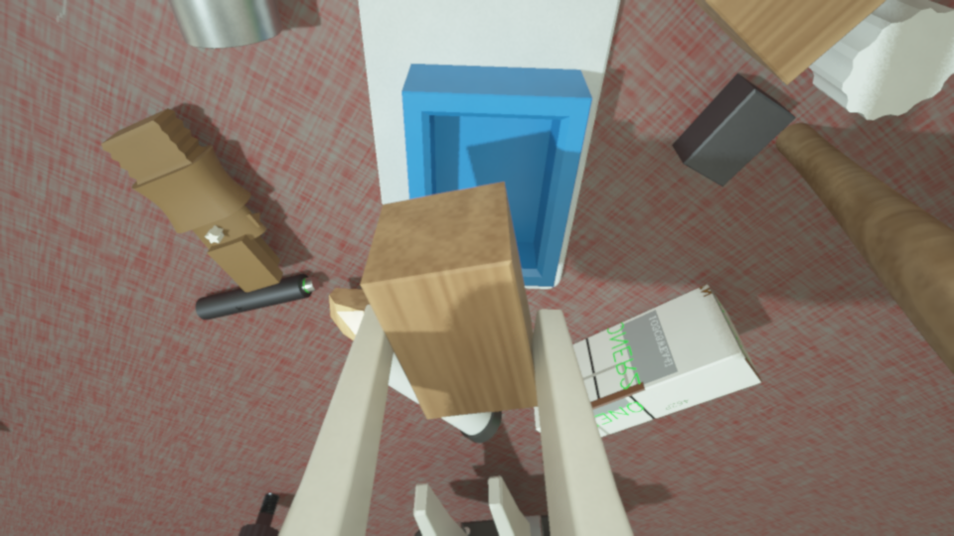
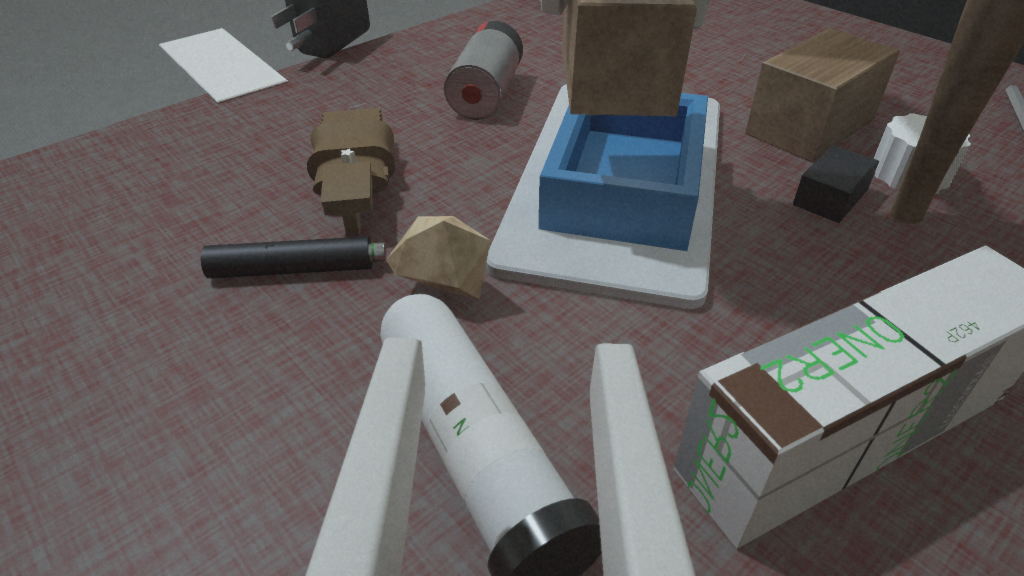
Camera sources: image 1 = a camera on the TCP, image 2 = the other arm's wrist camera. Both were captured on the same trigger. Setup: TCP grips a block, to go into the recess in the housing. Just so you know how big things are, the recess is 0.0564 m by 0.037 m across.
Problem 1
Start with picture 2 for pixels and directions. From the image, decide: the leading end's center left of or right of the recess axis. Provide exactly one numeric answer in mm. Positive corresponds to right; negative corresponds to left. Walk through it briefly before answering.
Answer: Leading end at [614, 80], recess at [631, 132]
Gap along the axis ≈ 22.0 mm
Pushed straight in, it lands at [608, 139]
Its miss has a component of 21.5 px left
Scale that way ≈ 2.84 px/mm
Offset = 21.5 / 2.84 = 7.6 mm
Answer: -7.6
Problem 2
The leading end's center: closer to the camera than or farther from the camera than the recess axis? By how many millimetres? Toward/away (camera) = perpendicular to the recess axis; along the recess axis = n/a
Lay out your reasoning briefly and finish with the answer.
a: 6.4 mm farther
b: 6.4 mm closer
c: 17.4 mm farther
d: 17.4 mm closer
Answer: Picture 2: leading end at [614, 80], recess at [631, 132]
Picture 1: leading end at [464, 266], recess at [489, 205]
Let g be the gap along the axis, d the offset away from picture 2's camera, and s the offset to the right in picture 2
s ≈ -7.6 mm
In picture 2 it looks 16.1 mm out along the axis: 0.87 g + 0.48 d + 0.01 s = 16.1
In picture 1 it looks 17.8 mm out along the axis: 0.56 g - 0.83 d - 0.02 s = 17.8
Solving: g = 22.1 mm, d = -6.4 mm
Answer: b
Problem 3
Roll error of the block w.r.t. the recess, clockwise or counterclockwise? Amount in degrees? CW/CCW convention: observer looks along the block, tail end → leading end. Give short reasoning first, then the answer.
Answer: Across its leading end, its midline runs from [567, 79] to [661, 81]
Matched to the recess, that would run from [568, 74] to [661, 86]
So it's rolled about 14° counterclockwise
Answer: counterclockwise, 14 degrees
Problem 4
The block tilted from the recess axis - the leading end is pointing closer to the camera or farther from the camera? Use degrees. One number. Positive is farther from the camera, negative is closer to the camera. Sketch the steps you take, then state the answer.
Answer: If it were straight, the block would be seen about 65° from end-on
It's seen about 67° from end-on
Its tail end leans 67 - 65 = 2° farther from the camera, so its leading end points closer to the camera
Answer: -2
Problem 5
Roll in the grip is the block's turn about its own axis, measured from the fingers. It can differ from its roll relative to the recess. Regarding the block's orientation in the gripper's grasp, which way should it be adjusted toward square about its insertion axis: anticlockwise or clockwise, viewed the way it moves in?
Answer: Clockwise
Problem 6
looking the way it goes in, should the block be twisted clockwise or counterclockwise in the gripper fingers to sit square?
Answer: clockwise
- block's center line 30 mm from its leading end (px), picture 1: [462, 345]
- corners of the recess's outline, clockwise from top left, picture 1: [428, 118], [562, 123], [537, 272], [433, 269]
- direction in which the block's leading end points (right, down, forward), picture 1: [0.01, -0.65, 0.76]
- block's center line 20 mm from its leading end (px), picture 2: [621, 18]
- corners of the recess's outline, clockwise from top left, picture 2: [592, 91], [688, 101], [677, 181], [565, 166]
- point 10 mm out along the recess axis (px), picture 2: [634, 106]
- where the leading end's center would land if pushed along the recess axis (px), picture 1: [467, 222]
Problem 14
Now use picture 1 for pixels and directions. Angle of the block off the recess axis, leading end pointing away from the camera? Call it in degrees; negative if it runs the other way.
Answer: 2
